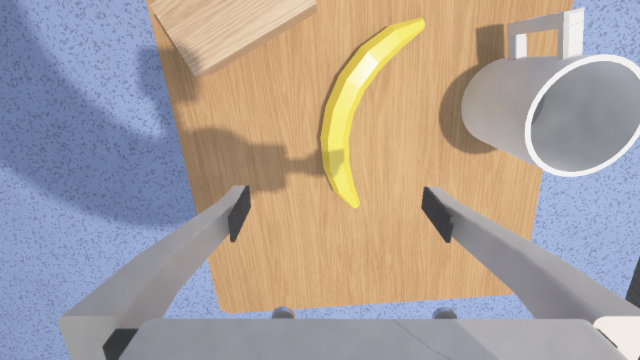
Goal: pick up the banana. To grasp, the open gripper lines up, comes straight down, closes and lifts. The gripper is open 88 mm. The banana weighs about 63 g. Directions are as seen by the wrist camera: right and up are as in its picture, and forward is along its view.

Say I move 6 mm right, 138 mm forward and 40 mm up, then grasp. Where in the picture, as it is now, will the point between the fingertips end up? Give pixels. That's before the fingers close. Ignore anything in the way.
(335, 147)

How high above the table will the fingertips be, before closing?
6 mm

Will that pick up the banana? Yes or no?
Yes
